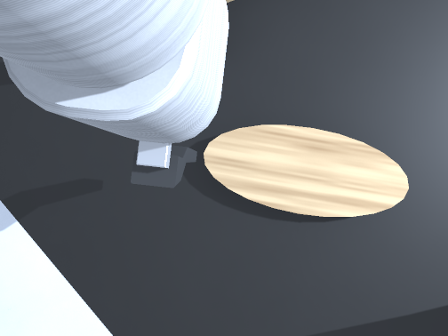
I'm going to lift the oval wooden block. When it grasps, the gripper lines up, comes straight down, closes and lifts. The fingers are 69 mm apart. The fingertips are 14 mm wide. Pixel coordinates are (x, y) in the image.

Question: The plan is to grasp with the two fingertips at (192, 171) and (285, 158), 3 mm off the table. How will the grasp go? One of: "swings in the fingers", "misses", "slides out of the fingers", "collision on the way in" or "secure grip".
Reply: collision on the way in
